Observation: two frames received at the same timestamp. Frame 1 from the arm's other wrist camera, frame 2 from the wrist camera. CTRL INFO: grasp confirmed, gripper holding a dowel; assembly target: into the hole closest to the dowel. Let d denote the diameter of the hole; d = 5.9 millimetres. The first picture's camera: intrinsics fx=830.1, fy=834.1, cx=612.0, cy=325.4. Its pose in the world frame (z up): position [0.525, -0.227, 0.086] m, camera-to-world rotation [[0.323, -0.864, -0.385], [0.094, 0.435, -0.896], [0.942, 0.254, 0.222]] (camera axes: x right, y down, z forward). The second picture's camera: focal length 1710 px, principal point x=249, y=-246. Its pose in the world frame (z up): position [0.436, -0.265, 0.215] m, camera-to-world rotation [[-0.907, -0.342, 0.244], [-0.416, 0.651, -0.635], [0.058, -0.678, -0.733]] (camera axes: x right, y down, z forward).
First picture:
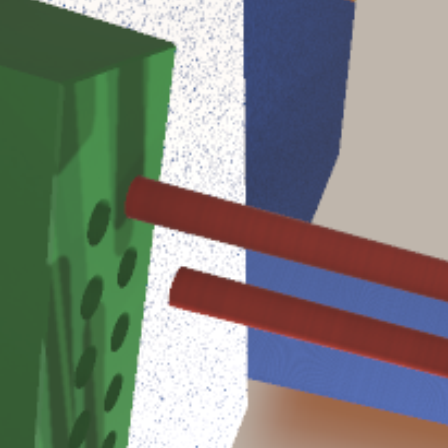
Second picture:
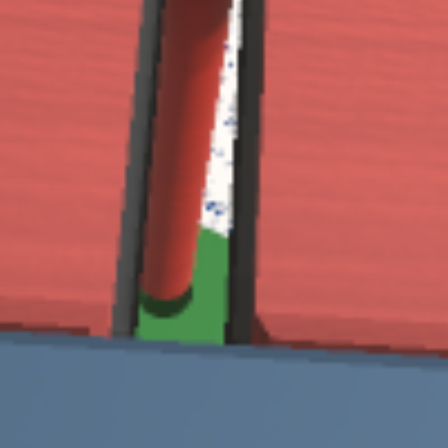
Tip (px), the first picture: x=176, y=286
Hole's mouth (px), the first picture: x=127, y=266
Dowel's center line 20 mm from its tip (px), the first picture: x=326, y=326
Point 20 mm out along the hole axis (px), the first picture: x=280, y=305
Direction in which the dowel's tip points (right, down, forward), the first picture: [-0.93, -0.27, -0.25]
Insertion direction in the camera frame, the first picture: [-0.94, -0.25, -0.22]
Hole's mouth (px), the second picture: x=164, y=291
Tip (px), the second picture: x=164, y=272
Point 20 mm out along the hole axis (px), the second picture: x=168, y=196
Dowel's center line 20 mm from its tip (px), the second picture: x=176, y=172
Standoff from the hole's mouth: 7 mm
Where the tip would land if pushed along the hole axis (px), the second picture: x=162, y=302
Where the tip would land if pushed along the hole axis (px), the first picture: x=123, y=272
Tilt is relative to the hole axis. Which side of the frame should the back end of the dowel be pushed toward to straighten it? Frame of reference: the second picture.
Left
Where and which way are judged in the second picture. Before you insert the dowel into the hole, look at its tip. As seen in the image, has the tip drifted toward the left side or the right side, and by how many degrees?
The left side, 2.0 degrees
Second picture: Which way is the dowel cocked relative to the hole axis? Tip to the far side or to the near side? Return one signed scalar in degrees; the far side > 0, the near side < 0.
-0.5
